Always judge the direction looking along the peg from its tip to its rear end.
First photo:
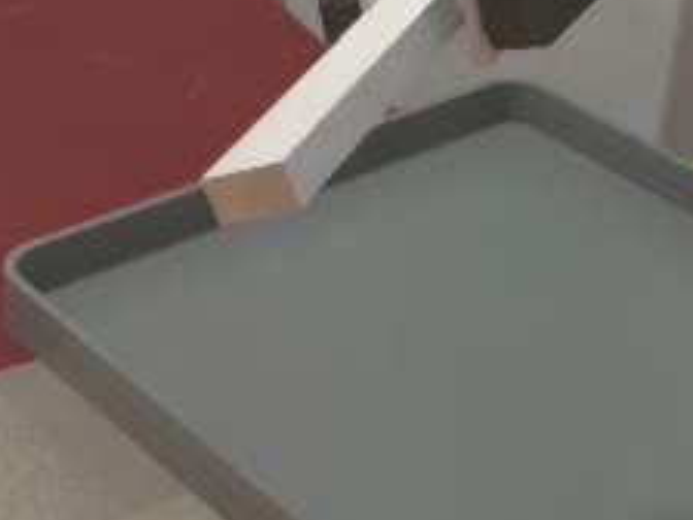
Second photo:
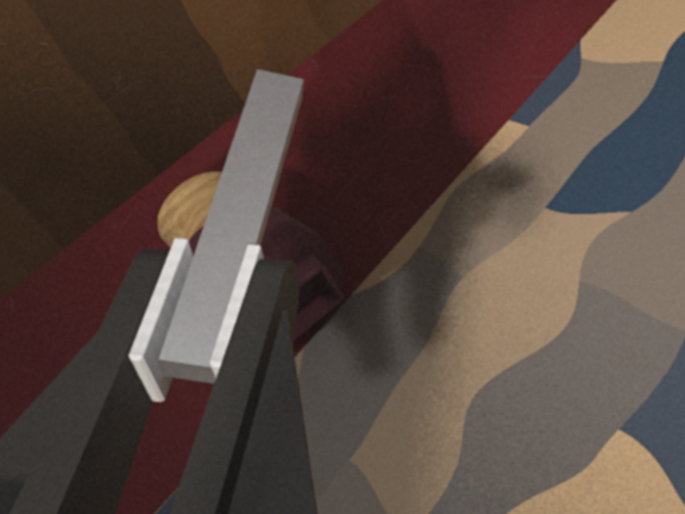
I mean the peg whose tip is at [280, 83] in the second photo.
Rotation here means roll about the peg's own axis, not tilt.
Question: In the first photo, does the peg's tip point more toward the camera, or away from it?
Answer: toward
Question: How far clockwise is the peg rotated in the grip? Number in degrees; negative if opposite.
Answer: -10
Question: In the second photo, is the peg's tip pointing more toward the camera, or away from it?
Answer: away
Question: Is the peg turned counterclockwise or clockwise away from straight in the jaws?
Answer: counterclockwise
